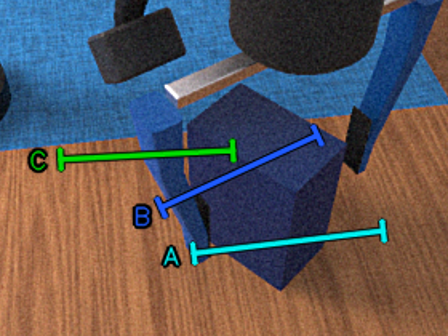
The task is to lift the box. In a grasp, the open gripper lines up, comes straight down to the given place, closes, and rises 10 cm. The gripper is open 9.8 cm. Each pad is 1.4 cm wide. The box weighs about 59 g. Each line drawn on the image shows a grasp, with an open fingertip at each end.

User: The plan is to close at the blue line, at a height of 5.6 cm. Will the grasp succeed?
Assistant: Yes
